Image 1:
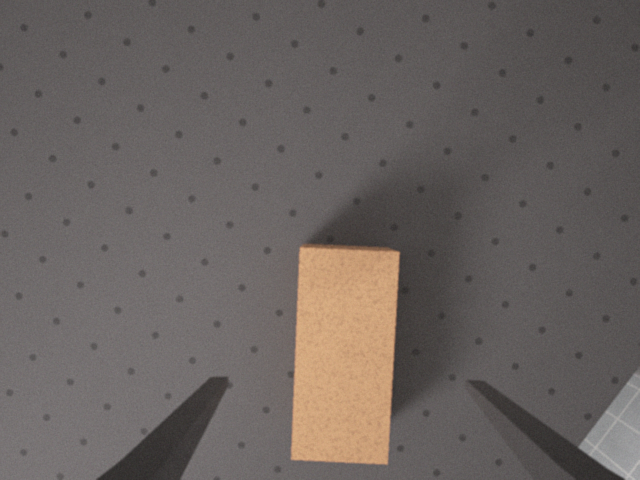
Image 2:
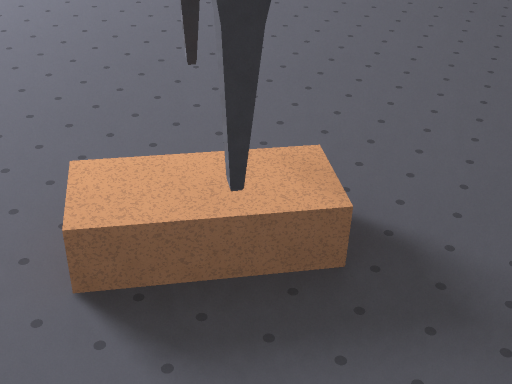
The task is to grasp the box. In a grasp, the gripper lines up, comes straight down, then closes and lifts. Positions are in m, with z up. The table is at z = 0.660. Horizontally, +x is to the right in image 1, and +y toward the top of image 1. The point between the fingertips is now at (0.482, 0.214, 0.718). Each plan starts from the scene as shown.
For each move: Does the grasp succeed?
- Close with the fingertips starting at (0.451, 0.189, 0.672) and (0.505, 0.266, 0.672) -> No.
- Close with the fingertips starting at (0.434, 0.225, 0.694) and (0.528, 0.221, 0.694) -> No.
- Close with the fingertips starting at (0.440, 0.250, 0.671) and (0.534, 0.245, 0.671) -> Yes.
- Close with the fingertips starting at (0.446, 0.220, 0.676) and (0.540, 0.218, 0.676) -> Yes.
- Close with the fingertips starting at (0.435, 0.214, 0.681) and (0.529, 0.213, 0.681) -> Yes.
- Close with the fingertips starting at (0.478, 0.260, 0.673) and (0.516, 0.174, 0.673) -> No.
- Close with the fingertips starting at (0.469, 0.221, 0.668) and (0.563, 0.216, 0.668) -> No.
